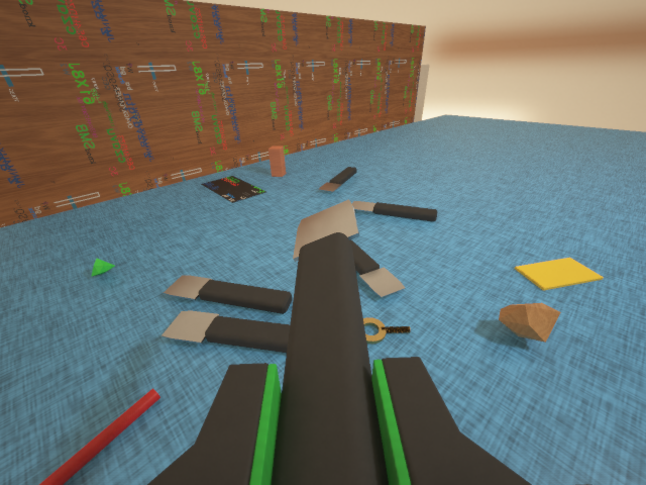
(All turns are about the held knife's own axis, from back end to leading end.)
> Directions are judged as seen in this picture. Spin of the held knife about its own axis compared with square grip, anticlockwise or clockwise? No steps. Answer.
anticlockwise
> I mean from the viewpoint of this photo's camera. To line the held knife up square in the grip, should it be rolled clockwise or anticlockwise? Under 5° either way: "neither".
clockwise
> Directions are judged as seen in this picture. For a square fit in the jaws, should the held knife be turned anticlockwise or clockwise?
clockwise
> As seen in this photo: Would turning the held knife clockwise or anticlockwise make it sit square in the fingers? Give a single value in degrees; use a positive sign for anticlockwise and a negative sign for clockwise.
-24
